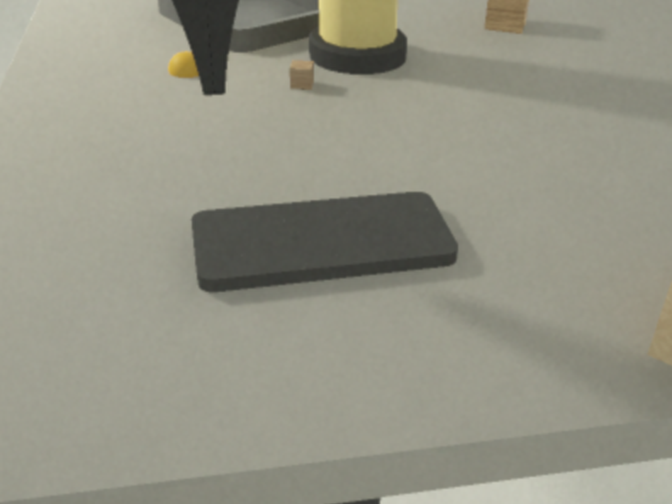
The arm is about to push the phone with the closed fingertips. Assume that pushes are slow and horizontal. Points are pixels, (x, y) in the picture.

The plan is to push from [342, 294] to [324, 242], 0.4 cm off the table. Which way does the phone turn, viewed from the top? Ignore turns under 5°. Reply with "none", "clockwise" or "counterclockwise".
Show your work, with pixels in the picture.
In the picture, it goes mostly up.
The center of mass is at [323, 237].
The push's line passes through the center of mass.
Pushing up, through the center of mass, slides it with almost no turn.
Answer: none
